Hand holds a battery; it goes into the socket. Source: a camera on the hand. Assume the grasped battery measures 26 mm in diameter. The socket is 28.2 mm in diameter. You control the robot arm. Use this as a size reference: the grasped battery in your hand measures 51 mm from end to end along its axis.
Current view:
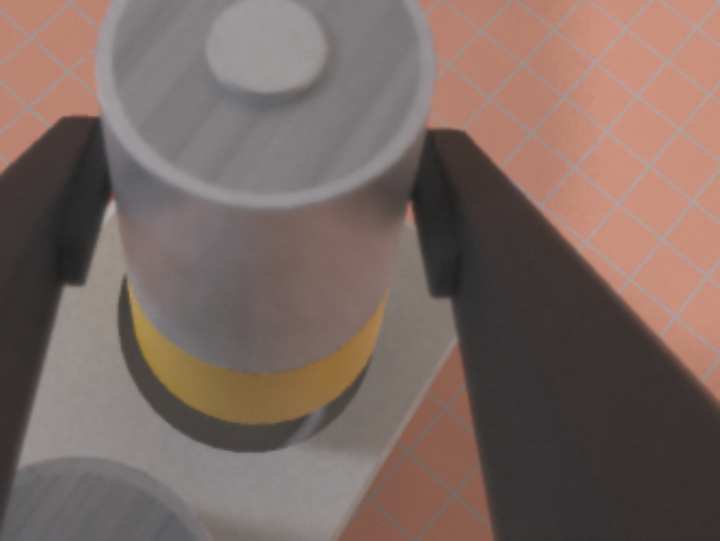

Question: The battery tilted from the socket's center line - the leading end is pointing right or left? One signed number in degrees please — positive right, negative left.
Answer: 11.2
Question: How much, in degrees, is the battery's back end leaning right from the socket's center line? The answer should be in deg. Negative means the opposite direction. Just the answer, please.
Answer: -11.2
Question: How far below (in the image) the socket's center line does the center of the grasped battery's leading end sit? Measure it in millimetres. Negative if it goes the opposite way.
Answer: -0.8
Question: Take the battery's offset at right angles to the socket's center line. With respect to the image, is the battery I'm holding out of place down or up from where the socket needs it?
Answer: up
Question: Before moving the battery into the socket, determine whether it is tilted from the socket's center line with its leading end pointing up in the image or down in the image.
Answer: down
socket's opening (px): (249, 316)
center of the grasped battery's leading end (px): (257, 302)
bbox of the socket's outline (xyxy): [117, 187, 375, 452]
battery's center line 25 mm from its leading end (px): (261, 197)
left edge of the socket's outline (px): (117, 310)
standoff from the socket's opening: 3.6 mm
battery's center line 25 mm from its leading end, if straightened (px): (316, 254)
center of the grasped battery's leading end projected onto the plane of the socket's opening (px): (250, 308)
